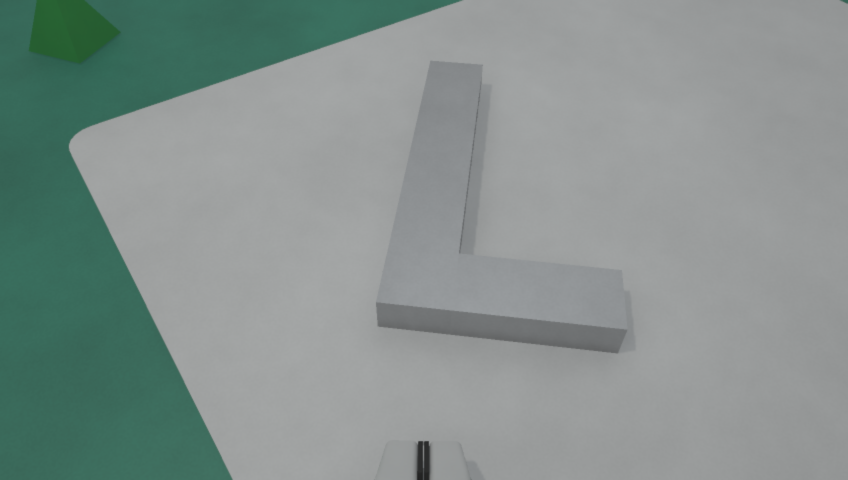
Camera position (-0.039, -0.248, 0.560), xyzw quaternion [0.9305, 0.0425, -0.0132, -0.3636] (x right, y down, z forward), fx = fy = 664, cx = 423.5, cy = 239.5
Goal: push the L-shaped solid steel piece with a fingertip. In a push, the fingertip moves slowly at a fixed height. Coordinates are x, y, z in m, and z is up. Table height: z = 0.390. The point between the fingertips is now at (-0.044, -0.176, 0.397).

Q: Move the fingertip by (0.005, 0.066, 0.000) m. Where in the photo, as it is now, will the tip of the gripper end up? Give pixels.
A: (458, 271)

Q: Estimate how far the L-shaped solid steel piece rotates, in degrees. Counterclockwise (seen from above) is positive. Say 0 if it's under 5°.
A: 0

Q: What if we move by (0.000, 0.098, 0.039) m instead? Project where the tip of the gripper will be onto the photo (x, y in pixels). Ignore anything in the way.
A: (452, 108)
